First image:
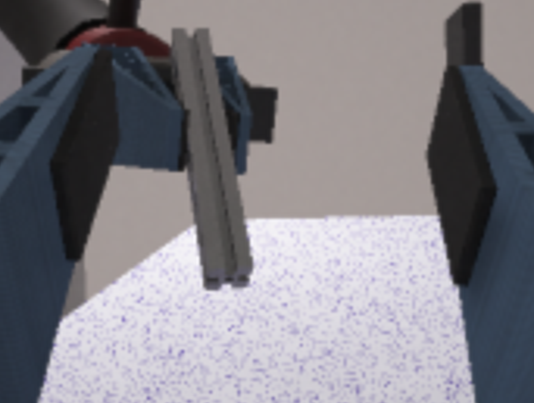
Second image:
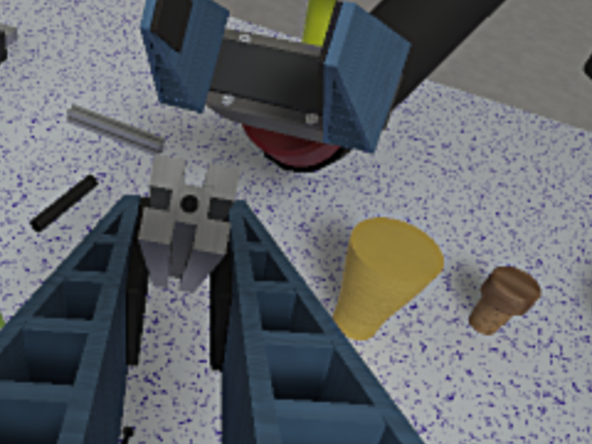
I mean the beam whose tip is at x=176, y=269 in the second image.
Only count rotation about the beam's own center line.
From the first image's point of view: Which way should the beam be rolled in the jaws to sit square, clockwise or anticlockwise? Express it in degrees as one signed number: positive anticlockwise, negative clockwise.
-7
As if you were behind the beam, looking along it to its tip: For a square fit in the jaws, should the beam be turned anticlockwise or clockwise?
anticlockwise
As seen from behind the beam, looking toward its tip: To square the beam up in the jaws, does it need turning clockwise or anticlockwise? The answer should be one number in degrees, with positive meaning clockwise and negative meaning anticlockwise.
-7
